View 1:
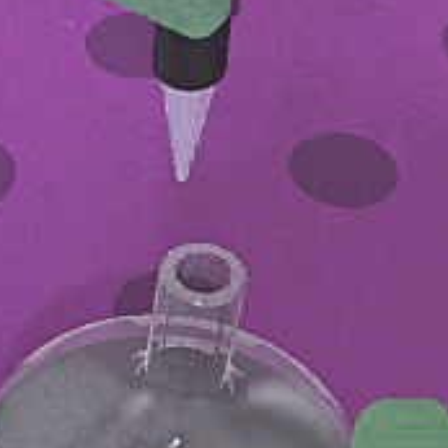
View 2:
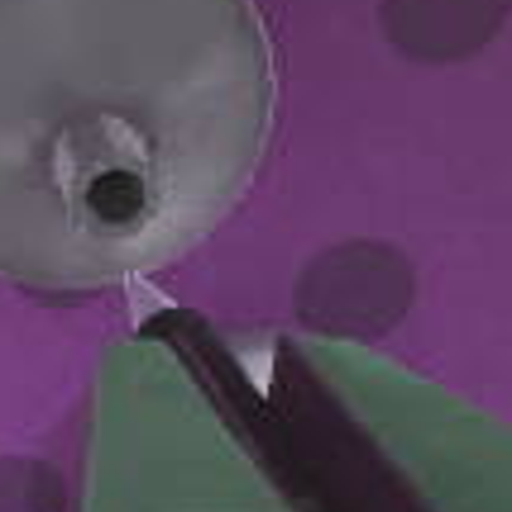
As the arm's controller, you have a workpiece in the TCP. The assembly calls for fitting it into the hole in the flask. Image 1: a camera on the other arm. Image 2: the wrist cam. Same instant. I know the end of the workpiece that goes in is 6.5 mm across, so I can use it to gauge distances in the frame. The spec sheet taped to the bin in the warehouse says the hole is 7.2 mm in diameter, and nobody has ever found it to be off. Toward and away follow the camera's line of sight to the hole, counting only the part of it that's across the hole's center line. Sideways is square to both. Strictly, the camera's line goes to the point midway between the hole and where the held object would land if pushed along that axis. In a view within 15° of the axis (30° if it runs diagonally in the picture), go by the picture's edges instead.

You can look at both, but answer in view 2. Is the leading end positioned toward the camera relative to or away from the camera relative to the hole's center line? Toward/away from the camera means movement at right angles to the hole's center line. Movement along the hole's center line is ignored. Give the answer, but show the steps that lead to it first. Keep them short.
View 2: leading end at (129, 276), hole at (115, 197)
View 1: leading end at (181, 177), hole at (203, 272)
Let g be the gap along the axis, d the offset away from view 2's camera, and s the offset to the right in view 2
s ≈ -1.9 mm
In view 2 it looks 8.8 mm out along the axis: 0.34 g + 0.94 d + 0.02 s = 8.8
In view 1 it looks 10.7 mm out along the axis: 0.7 g - 0.01 d - 0.71 s = 10.7
Solving: g = 13.4 mm, d = 4.5 mm
=> Away
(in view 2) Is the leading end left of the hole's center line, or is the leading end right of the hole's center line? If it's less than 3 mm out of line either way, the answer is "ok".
ok
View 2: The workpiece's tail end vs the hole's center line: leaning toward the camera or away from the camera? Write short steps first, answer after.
If it were straight, the workpiece would be seen about 23° from end-on
It's seen about 27° from end-on
Its tail end leans 27 - 23 = 4° away from the camera, so its leading end points toward the camera
=> Away
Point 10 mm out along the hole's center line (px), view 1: (213, 214)
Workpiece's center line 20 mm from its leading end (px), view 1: (190, 53)
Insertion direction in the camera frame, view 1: [-0.03, 0.62, 0.79]
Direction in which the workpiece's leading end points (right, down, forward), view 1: [0.03, 0.57, 0.82]
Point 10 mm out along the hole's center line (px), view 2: (127, 224)
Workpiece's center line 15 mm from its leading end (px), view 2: (164, 331)
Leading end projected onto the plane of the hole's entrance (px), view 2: (113, 235)
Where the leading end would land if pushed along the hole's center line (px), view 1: (169, 256)
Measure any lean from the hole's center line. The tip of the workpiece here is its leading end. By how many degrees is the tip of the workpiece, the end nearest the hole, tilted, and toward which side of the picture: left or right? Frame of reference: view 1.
3° to the right
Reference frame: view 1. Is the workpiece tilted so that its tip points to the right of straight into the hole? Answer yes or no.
yes
